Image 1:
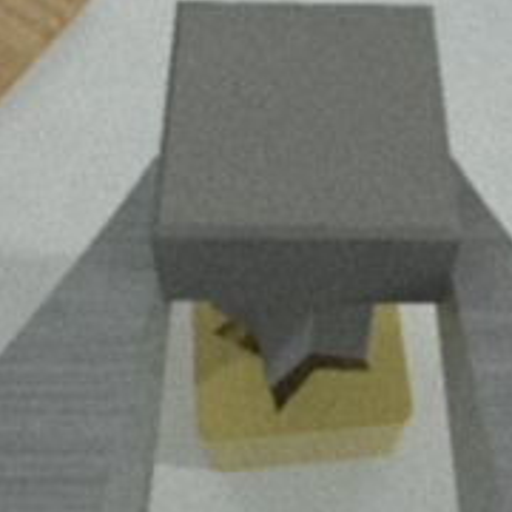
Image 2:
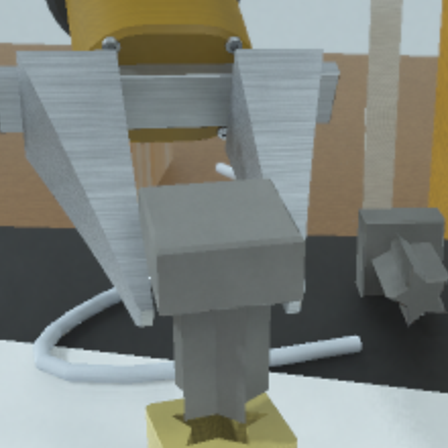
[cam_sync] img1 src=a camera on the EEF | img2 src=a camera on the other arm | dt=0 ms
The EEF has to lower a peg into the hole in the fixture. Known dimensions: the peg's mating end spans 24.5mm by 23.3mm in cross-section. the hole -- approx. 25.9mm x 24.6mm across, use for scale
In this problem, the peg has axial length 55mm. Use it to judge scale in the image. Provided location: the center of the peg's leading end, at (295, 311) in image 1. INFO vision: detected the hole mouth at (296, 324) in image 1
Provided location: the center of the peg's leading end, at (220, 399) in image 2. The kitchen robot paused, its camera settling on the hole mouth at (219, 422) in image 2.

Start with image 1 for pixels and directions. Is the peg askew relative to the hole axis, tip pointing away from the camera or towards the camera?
Towards

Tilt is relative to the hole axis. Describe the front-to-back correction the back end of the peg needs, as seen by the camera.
Leaning toward the camera

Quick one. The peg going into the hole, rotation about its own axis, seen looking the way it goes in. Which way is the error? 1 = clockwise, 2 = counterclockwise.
1
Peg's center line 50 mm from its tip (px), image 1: (304, 126)
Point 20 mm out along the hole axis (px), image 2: (217, 354)
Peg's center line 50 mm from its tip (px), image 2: (218, 228)
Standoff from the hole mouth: 7 mm
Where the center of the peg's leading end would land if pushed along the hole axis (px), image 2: (220, 422)
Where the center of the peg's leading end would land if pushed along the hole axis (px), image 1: (294, 324)

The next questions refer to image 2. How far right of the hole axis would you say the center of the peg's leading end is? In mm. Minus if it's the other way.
0
